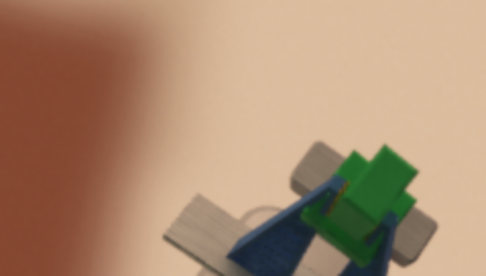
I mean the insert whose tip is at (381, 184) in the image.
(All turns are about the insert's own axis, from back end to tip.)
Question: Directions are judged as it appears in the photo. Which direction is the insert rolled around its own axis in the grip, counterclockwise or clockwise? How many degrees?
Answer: 5 degrees clockwise
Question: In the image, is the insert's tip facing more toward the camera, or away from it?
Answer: toward
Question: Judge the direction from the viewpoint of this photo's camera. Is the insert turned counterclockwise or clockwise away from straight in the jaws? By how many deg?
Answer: 5 degrees clockwise
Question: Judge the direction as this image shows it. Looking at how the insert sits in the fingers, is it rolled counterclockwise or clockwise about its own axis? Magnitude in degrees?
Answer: 5 degrees clockwise
